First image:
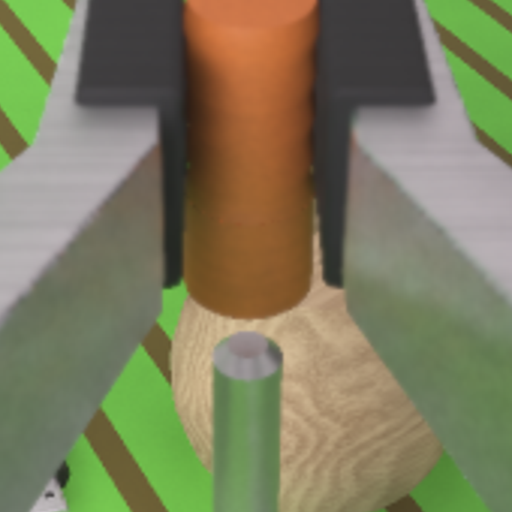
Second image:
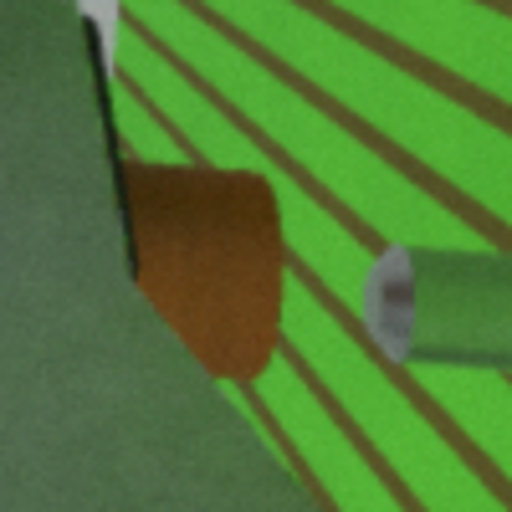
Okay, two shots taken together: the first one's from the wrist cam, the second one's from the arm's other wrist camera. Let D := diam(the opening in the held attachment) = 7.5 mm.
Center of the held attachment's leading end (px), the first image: [248, 280]
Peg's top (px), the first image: [247, 344]
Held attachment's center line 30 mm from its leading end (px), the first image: [251, 10]
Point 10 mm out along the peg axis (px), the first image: [248, 262]
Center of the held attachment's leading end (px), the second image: [259, 275]
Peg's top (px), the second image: [372, 301]
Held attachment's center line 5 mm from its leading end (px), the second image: [179, 268]
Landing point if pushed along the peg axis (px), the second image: [368, 284]
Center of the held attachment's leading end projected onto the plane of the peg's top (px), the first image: [247, 334]
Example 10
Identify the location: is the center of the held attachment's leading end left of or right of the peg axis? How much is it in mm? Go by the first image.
0.0 mm
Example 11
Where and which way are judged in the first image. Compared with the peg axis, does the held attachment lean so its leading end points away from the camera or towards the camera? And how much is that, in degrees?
0°
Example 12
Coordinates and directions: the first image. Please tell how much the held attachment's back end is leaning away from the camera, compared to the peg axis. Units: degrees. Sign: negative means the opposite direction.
0
